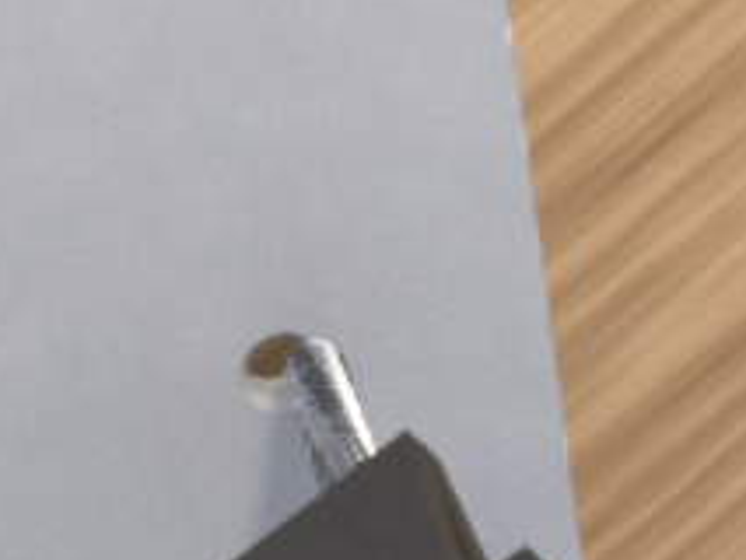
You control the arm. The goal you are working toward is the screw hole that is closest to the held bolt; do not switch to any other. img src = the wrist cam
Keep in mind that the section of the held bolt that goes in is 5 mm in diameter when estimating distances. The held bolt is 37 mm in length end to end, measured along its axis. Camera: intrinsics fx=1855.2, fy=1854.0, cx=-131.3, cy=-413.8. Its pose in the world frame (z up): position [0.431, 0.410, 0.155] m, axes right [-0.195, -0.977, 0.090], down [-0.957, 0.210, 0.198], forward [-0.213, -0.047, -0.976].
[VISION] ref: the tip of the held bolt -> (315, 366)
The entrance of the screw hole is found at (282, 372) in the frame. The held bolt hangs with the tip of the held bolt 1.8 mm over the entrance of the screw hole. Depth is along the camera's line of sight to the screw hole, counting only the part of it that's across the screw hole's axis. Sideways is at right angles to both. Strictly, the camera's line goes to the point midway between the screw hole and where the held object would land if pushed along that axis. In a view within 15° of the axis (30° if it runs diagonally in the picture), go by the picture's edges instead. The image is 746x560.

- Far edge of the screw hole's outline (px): (296, 398)
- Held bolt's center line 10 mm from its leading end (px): (338, 441)
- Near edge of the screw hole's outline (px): (269, 346)
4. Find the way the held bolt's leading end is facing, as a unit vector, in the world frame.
[-0.08, -0.13, -0.99]
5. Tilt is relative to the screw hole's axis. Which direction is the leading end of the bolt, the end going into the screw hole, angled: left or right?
right
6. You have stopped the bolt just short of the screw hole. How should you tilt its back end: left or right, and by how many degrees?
Right, 6°
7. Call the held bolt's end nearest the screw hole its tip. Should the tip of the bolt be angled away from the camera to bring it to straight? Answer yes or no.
no
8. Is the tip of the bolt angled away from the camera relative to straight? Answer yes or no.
yes
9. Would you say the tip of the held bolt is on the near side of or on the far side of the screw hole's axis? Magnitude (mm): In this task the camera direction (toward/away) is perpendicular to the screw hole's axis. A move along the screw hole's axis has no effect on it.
1 mm to the near side
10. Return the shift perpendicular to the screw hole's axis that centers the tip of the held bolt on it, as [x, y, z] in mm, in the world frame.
[-1.3, 2.3, 0.0]
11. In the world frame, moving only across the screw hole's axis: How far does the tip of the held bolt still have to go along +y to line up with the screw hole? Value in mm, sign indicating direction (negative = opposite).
2
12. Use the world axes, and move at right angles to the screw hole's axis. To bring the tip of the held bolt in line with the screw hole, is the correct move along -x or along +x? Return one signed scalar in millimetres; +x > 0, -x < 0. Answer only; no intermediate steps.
-1
